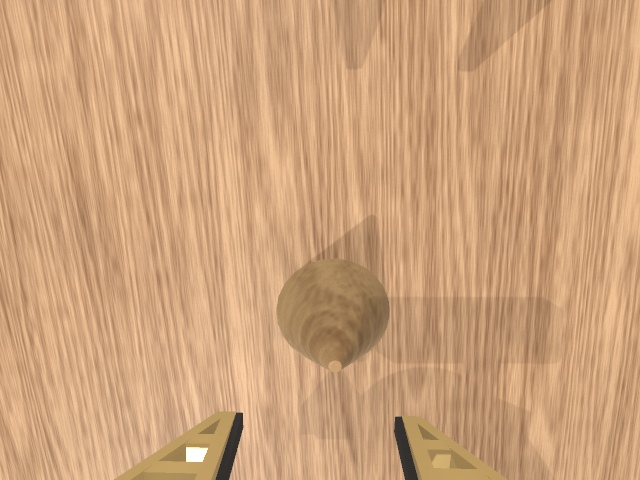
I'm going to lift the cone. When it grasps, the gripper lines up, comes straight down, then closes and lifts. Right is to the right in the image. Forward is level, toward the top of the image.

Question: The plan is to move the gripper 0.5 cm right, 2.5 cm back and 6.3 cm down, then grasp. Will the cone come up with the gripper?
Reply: No.
